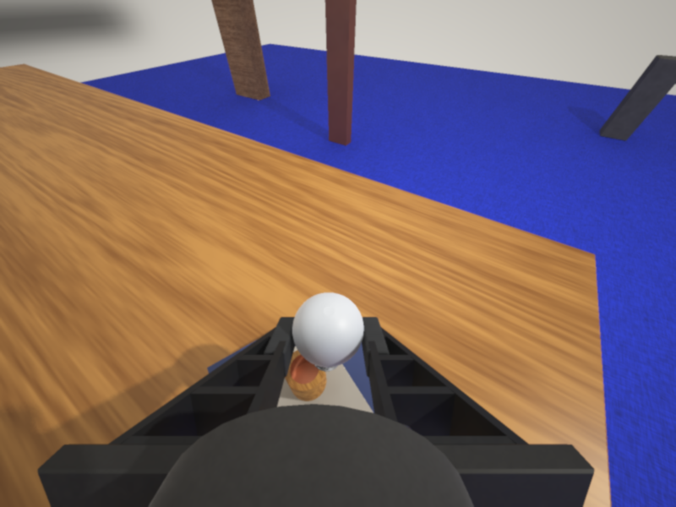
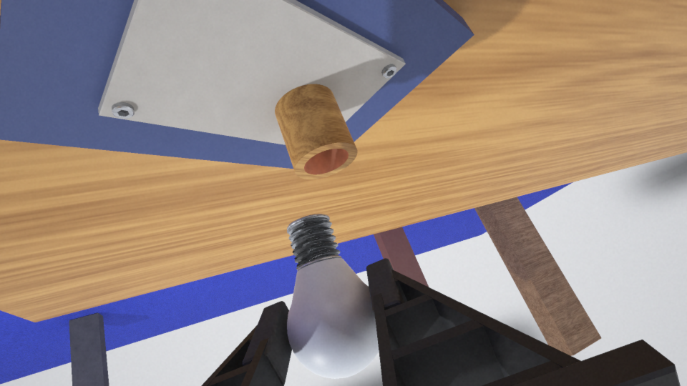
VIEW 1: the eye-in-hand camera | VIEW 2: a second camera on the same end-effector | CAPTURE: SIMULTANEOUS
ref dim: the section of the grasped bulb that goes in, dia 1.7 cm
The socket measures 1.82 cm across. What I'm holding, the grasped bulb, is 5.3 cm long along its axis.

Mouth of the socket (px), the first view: (304, 368)
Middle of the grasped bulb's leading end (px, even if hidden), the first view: (326, 356)
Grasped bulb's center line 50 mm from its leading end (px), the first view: (329, 314)
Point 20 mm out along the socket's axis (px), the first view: (301, 356)
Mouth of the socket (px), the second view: (326, 162)
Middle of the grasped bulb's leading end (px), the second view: (308, 222)
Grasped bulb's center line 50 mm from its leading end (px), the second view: (347, 365)
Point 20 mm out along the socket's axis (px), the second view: (344, 207)
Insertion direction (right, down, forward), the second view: [-0.34, -0.87, 0.36]
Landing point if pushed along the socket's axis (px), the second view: (293, 177)
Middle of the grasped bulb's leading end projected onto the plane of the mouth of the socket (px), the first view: (327, 367)
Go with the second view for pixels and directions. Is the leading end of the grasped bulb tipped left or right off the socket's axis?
Right
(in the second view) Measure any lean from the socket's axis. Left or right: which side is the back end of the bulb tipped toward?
Left
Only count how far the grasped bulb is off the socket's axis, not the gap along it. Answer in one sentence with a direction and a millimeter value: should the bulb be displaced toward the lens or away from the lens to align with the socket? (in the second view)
It should be displaced 3.0 mm toward the lens.
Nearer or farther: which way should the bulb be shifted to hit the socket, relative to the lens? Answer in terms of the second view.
Nearer
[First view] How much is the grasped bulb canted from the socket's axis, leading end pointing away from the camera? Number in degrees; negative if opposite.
1.0
